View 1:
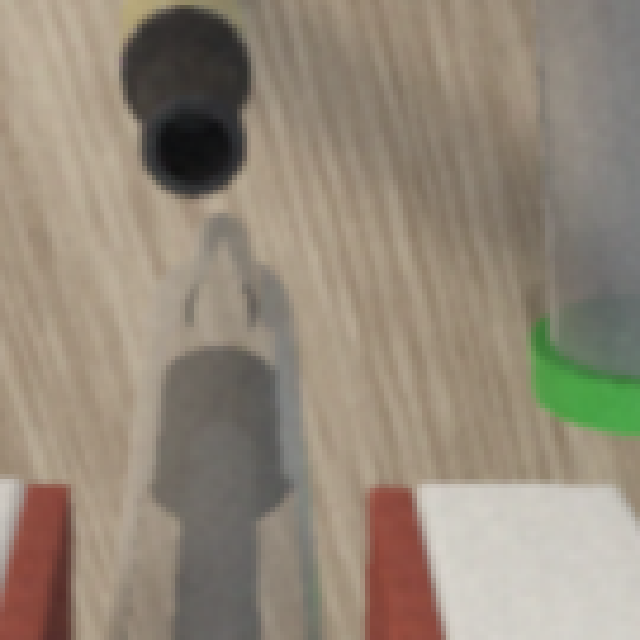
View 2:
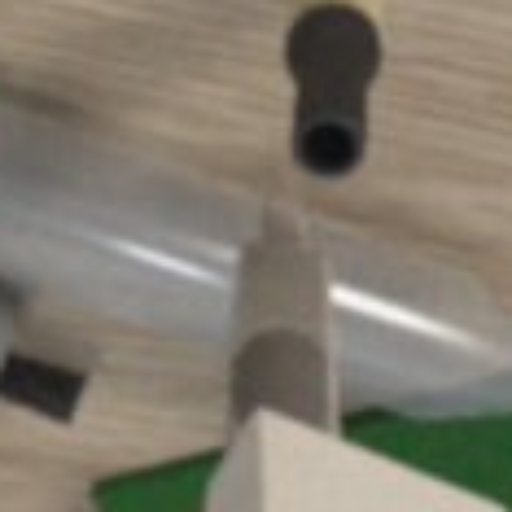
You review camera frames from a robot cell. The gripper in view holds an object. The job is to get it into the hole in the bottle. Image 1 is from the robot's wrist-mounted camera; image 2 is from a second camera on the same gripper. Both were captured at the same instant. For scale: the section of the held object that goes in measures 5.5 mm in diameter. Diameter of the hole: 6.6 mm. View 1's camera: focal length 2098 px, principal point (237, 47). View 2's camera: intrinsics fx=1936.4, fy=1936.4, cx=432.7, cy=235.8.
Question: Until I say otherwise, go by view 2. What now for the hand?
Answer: Swing the object's rear end 2 degrees to the left, pivoting on its tip. Move the object 5.3 mm to the right. Then guide it straight in.
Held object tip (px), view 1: (222, 239)
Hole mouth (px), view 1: (193, 147)
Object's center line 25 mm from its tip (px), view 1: (220, 339)
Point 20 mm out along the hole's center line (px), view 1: (201, 216)
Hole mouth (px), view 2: (328, 146)
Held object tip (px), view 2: (281, 185)
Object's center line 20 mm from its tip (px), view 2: (281, 269)
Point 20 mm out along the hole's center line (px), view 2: (324, 228)
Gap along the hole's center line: 10.6 mm
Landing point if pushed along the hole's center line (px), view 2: (285, 143)
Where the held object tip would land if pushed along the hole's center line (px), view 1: (217, 201)
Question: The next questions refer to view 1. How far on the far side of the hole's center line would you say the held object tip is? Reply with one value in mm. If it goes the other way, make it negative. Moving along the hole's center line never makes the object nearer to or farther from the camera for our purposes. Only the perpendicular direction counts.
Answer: 5.1
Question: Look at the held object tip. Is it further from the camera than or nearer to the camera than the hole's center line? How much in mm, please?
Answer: Further, 5.1 mm
